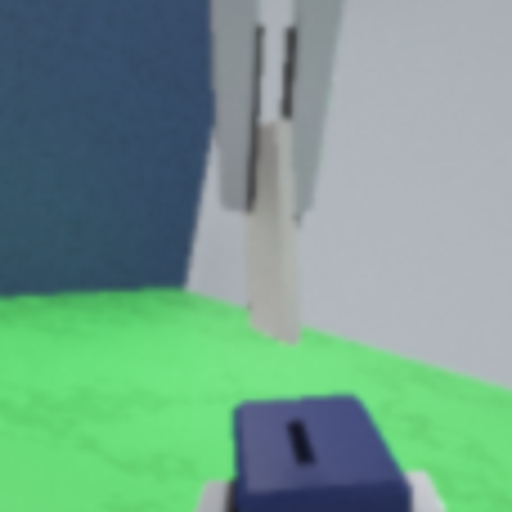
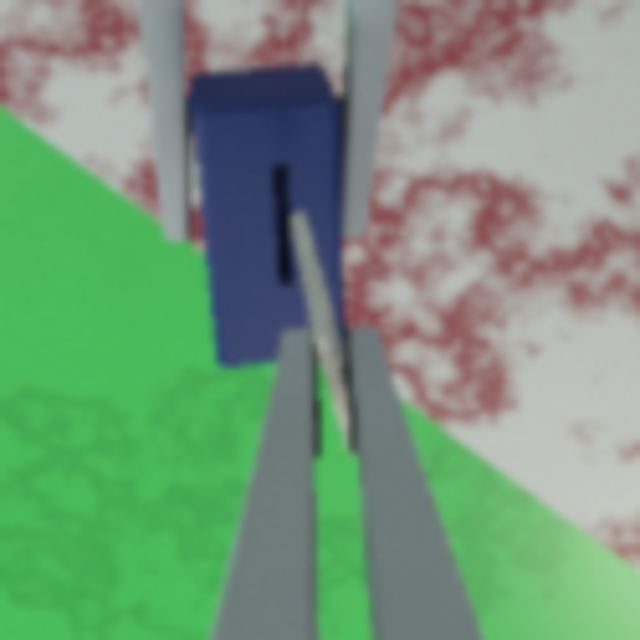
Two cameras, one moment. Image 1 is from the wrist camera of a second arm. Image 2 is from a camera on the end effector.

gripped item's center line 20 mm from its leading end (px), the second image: (329, 346)
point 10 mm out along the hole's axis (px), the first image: (296, 381)

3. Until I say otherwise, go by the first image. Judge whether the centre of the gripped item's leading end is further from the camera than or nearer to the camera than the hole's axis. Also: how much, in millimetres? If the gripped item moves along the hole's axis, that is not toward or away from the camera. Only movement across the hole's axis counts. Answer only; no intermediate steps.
nearer, 1.3 mm
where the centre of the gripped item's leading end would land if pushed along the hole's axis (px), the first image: (280, 444)
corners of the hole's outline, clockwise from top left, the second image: (270, 165), (288, 163), (295, 284), (278, 286)

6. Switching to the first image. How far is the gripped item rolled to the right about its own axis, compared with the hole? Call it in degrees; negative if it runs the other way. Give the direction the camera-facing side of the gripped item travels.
11
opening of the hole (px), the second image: (283, 227)
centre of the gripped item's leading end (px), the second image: (314, 271)
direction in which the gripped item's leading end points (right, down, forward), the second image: [-0.12, -0.55, 0.83]
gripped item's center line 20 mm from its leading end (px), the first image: (266, 206)
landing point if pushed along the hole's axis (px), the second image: (301, 220)

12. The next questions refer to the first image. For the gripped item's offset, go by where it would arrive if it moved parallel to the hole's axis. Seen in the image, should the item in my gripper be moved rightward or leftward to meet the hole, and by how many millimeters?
Rightward, 3.2 mm

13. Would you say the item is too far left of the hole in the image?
Yes

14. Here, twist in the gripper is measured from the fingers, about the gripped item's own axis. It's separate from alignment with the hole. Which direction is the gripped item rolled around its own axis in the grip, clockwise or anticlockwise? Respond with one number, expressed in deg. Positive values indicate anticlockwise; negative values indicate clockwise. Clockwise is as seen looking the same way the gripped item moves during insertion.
11
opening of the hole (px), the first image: (300, 441)
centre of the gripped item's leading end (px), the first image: (273, 335)

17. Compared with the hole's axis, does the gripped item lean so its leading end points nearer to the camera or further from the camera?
nearer
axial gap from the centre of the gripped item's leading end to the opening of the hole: 18.0 mm
